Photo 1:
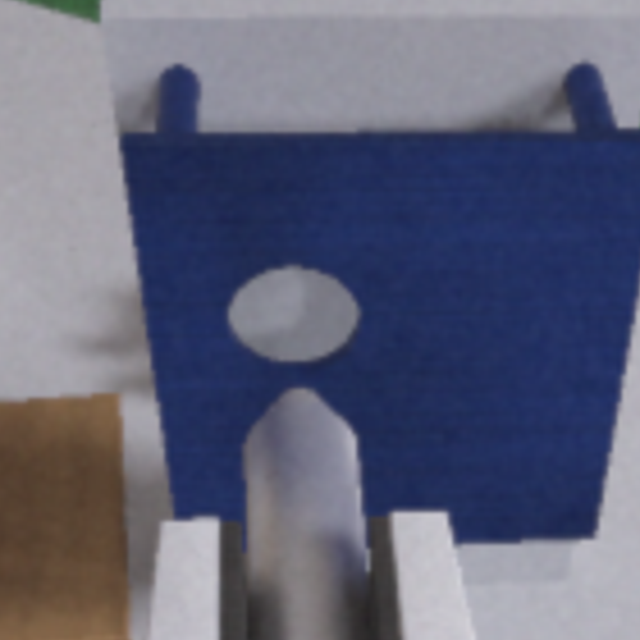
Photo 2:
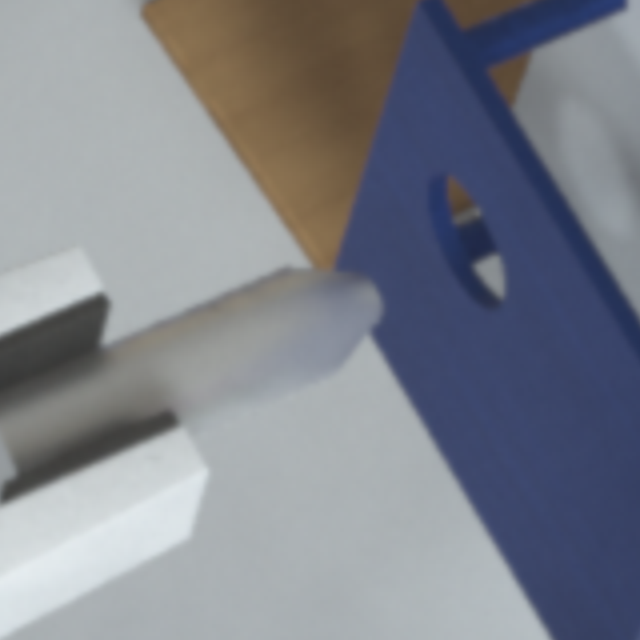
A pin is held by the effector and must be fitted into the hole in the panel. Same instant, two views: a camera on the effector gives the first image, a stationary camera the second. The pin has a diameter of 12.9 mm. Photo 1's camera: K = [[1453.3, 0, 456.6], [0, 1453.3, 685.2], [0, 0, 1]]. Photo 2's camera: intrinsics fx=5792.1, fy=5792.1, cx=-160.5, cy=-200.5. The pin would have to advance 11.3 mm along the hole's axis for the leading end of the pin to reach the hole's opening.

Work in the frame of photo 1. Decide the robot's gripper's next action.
Move the pin 3.2 mm nearer to the camera. Then guide it straight in.
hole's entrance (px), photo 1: [294, 323]
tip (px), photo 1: [299, 404]
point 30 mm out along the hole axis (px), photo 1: [302, 495]
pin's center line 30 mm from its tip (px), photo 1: [308, 592]
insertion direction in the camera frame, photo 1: [-0.10, -0.79, 0.61]
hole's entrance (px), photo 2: [465, 241]
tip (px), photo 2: [370, 295]
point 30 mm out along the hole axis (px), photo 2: [221, 347]
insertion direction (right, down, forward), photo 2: [0.89, -0.35, 0.28]
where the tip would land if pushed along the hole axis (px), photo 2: [461, 255]
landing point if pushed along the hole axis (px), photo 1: [296, 344]
